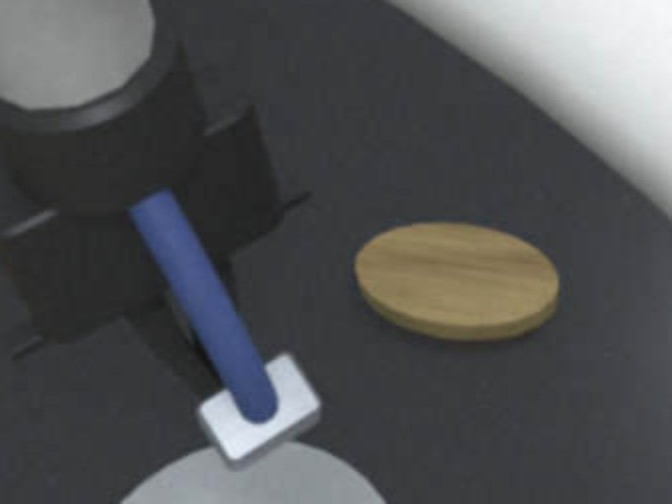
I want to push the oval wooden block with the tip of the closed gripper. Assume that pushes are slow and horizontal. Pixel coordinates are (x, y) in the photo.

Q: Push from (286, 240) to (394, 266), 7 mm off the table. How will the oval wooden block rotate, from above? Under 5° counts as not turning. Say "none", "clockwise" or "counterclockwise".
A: none
